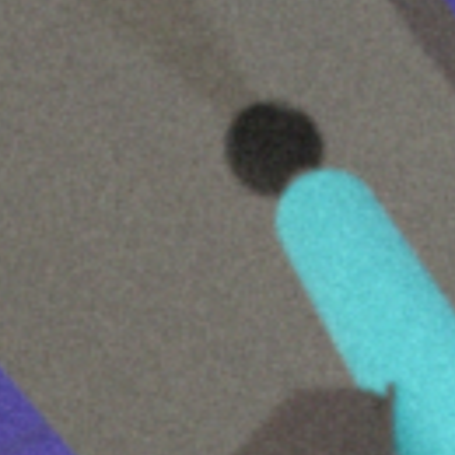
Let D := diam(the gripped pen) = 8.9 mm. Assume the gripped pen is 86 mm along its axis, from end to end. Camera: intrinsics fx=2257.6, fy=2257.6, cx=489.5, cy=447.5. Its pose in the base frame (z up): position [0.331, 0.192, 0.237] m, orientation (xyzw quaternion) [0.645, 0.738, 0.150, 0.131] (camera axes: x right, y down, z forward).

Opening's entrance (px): (273, 149)
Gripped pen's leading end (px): (296, 169)
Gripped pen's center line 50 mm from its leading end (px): (410, 353)
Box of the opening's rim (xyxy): [223, 99, 324, 197]
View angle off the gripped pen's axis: 18°
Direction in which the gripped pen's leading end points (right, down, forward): [-0.24, -0.38, 0.89]
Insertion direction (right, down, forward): [0.00, -0.39, 0.92]
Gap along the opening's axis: 0.3 mm
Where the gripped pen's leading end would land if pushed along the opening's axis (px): (296, 168)
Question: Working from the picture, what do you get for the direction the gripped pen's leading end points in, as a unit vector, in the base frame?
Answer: [0.03, -0.24, -0.97]
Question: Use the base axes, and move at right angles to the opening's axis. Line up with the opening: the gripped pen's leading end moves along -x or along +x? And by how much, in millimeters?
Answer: -x, 1.6 mm
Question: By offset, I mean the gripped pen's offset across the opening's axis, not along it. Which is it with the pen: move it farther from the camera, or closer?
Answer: Move it closer to the camera, 1.1 mm.
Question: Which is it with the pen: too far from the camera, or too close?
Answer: Too far from the camera, 1.1 mm.
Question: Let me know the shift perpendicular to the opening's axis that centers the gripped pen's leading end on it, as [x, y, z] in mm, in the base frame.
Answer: [-1.6, -2.3, 0.0]
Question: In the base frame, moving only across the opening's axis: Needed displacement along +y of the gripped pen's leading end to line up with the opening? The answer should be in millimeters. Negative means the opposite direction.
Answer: -2.3
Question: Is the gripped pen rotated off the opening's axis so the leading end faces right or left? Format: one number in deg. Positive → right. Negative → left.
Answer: -13
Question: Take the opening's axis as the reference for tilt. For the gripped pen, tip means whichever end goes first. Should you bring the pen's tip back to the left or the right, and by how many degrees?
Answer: The right, 13°
